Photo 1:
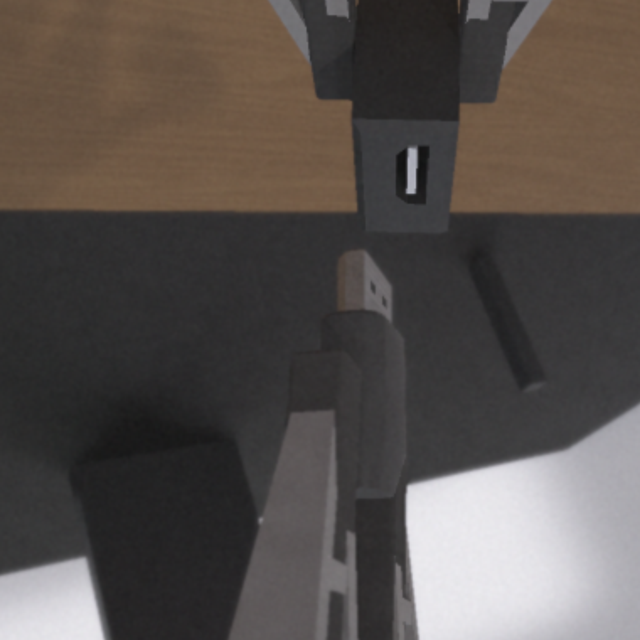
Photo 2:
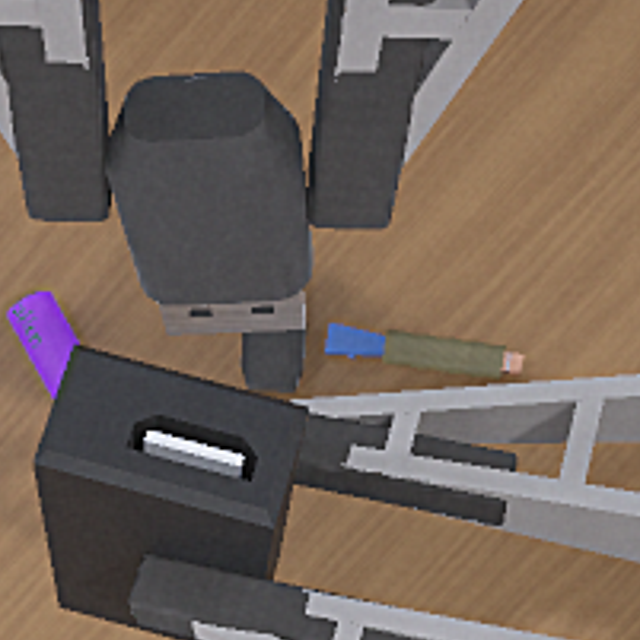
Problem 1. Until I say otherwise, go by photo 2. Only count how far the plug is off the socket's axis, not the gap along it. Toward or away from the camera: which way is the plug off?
Away from the camera
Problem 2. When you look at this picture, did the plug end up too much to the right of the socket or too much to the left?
right
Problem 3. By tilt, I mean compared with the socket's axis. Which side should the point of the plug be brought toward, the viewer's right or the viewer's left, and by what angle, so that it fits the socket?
The viewer's left, 9°
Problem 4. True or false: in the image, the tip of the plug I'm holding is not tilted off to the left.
True
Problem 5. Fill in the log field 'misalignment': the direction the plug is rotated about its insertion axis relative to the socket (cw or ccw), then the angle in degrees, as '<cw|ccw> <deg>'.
ccw 15
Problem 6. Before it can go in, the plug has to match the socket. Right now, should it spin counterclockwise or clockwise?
clockwise
